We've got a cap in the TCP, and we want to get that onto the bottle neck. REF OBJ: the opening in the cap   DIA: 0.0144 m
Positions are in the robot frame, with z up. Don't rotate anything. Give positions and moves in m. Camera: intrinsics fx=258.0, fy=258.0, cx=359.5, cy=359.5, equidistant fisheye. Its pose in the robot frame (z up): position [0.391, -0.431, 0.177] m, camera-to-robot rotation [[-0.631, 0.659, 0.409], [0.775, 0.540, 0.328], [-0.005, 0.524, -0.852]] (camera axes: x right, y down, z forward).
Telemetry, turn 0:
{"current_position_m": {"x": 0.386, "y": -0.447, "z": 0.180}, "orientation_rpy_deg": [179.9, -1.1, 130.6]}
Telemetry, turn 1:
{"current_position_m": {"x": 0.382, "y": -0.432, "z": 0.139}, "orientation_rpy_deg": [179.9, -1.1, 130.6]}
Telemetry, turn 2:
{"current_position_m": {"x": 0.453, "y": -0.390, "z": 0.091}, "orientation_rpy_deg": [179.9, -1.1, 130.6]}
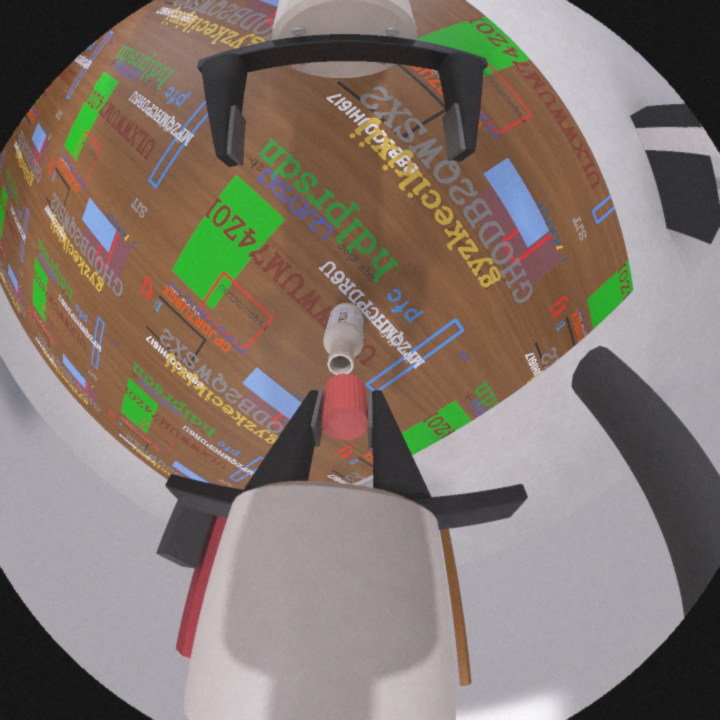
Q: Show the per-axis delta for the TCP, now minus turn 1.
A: {"x": 0.071, "y": 0.042, "z": -0.048}
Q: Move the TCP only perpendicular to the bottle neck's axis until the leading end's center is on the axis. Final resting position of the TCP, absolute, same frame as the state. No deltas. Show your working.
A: Now at {"x": 0.453, "y": -0.390, "z": 0.091}
Move by {"x": 0.003, "y": -0.002, "z": 0.000}
x: 0.453 + 0.003 = 0.456
y: -0.390 - 0.002 = -0.392
z: 0.091 + 0.000 = 0.091
=> {"x": 0.456, "y": -0.392, "z": 0.091}
